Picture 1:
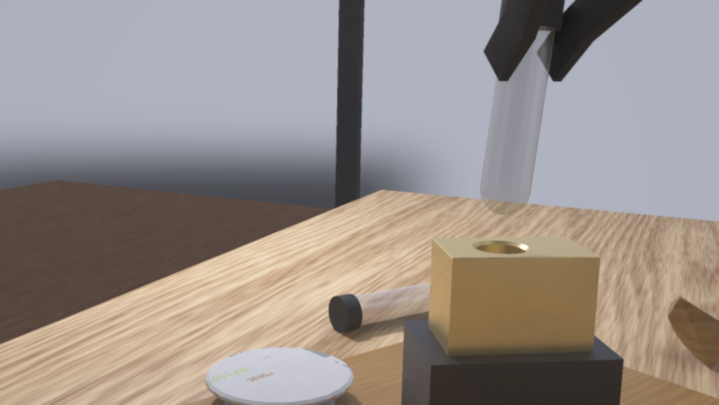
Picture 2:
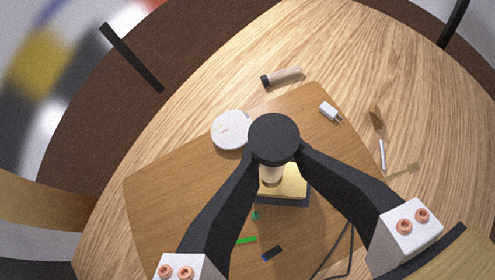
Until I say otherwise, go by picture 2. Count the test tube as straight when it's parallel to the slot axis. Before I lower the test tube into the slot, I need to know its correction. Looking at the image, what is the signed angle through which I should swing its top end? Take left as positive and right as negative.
6°
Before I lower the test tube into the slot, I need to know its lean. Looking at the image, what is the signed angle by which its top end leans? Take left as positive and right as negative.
-6°
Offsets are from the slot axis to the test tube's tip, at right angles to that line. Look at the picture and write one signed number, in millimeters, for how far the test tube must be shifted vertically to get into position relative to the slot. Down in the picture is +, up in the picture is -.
+2.0 mm
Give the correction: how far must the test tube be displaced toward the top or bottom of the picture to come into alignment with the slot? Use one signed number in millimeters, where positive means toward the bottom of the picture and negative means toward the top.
+2.0 mm
